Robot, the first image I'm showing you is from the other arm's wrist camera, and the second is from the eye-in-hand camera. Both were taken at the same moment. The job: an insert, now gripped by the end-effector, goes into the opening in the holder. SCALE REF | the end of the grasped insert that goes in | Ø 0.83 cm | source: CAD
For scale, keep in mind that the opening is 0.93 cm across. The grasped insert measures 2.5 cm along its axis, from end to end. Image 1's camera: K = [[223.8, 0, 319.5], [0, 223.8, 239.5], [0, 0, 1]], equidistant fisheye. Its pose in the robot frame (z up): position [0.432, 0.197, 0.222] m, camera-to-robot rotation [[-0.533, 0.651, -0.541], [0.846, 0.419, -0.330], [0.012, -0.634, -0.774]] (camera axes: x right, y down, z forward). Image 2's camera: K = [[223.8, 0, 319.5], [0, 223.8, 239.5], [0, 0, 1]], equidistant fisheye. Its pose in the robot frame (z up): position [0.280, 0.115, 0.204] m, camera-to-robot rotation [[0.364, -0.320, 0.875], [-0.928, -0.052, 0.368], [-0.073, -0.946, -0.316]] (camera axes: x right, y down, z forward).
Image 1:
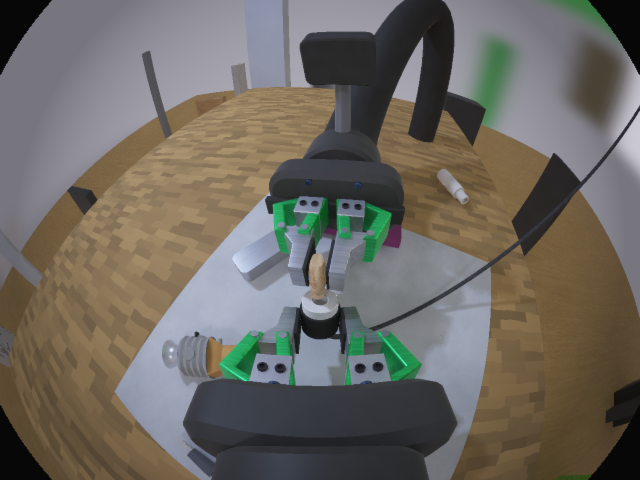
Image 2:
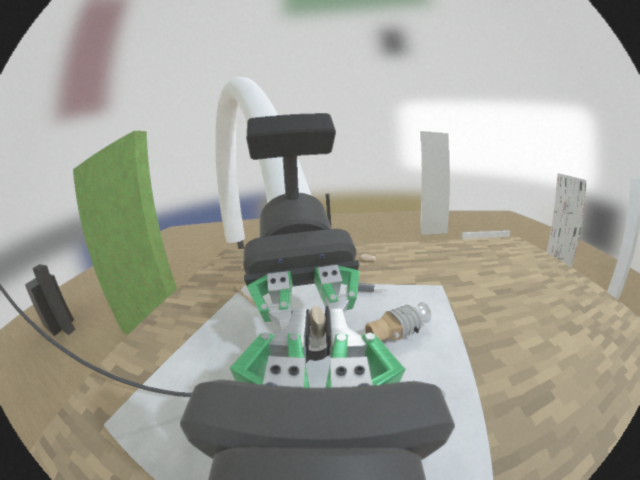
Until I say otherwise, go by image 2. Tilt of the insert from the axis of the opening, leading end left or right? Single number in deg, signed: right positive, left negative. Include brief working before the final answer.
Leading end at (317, 332)
20 mm back along its center line: (317, 318)
If it were straight, that would be at (317, 318)
The difference has a component of 0.0 px right
At about 1.65 px/mm, that's 0.0 / 1.65 = 0.0 mm
Its rear end leans asin(0.0 / 20) = 0° that way
Final answer: 0
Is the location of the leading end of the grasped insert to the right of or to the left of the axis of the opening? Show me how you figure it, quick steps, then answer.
Leading end at (317, 332), opening at (315, 333)
Gap along the axis ≈ 2.5 mm
Pushed straight in, it lands at (317, 334)
Its miss has a component of 2.5 px right
Scale that way ≈ 1.46 px/mm
Offset = 2.5 / 1.46 = 1.7 mm
Final answer: right
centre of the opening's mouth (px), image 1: (320, 299)
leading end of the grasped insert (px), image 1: (317, 295)
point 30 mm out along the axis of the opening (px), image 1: (320, 257)
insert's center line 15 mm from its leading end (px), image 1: (317, 275)
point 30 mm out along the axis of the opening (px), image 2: (314, 311)
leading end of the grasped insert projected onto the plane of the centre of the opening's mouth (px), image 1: (317, 298)
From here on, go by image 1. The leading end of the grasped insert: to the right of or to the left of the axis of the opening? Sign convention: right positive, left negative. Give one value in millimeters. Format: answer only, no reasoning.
-1.5
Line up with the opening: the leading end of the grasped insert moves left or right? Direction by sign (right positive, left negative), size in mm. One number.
1.5
